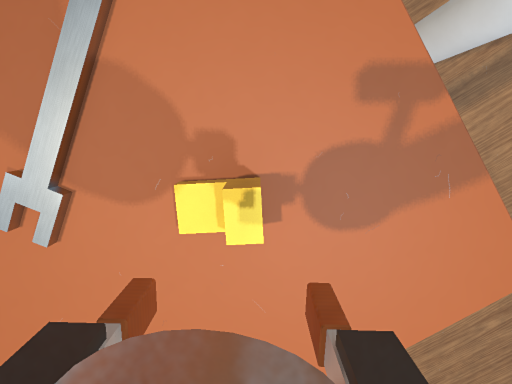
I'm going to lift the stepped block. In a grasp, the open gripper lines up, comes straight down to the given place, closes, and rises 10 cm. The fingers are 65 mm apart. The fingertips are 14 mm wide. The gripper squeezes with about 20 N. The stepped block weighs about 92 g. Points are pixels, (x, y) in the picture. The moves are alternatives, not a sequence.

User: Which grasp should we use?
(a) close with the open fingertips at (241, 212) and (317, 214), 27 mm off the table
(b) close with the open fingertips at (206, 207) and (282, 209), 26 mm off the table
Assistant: (b)

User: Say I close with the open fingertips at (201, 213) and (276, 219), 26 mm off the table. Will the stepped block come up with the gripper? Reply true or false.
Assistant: true

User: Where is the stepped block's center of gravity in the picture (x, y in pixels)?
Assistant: (230, 207)

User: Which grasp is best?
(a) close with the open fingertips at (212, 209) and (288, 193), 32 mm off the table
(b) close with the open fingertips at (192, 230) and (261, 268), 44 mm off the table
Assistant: (a)

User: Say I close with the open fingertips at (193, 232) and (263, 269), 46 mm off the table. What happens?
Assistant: A finger catches its edge, and pushes it aside.

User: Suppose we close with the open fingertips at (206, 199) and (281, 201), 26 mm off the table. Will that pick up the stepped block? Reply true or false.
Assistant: true

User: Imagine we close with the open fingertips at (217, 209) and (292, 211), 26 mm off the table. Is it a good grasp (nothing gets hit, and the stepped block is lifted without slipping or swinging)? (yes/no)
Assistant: yes
